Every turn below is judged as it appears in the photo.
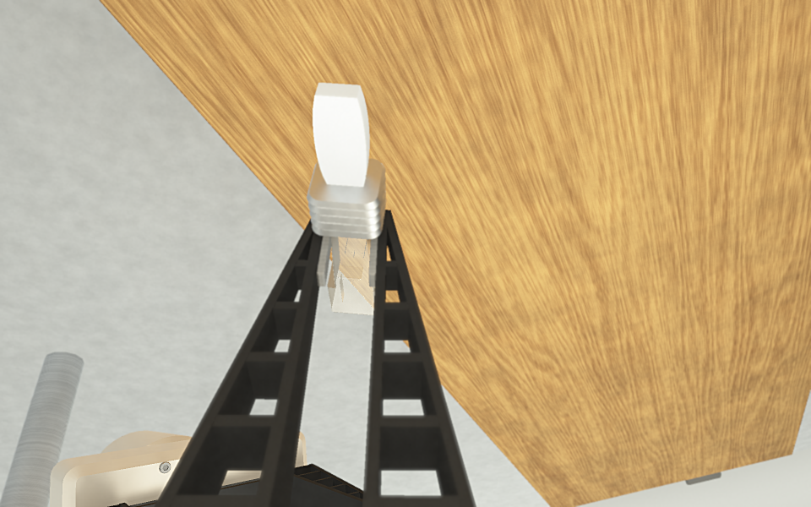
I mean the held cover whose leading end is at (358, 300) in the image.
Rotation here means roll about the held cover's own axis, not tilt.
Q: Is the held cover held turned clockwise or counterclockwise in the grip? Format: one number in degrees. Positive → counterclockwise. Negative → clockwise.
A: -6
